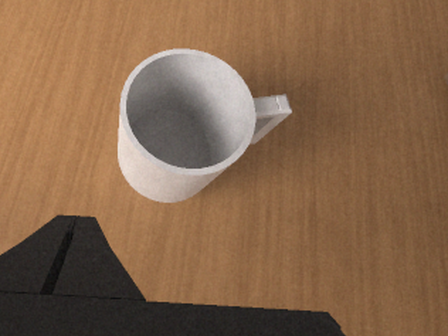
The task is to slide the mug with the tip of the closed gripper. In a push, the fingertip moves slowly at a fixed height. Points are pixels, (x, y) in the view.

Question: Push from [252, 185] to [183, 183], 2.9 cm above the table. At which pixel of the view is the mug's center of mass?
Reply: [181, 135]

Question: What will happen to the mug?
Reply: It slides, and turns clockwise by about 25° (seen from above).
